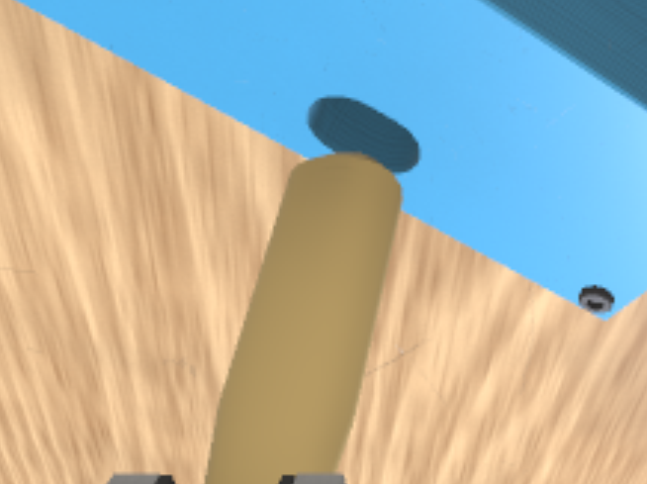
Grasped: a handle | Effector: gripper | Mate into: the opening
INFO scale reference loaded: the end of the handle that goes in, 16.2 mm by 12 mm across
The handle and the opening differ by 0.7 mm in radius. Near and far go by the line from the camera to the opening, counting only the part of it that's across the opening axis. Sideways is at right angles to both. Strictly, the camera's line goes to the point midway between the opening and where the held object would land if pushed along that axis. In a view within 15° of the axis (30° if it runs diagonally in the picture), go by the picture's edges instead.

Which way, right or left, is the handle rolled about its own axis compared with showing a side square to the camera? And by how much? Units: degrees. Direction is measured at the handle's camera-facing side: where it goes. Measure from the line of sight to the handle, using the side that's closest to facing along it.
left, 25°

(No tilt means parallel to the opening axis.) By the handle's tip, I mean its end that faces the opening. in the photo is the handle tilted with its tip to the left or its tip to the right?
left

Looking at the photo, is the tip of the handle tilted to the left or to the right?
To the left.

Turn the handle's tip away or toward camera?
toward

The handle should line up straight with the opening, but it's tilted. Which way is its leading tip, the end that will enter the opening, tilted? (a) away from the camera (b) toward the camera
a

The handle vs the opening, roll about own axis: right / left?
left

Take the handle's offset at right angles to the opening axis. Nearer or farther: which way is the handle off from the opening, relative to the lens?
Nearer

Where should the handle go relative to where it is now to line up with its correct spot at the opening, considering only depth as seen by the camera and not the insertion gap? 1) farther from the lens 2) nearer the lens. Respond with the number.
1

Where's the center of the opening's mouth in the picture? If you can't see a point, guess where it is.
[364, 136]

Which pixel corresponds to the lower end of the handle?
[350, 172]

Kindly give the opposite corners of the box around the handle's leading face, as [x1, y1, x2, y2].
[317, 152, 384, 191]

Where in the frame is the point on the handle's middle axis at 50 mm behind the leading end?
[279, 442]

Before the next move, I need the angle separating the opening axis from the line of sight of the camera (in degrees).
50°

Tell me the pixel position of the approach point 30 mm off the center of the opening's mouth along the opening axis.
[306, 291]

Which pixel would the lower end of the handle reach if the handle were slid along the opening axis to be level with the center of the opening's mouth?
[368, 124]

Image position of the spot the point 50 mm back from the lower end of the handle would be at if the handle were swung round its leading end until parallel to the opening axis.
[240, 466]
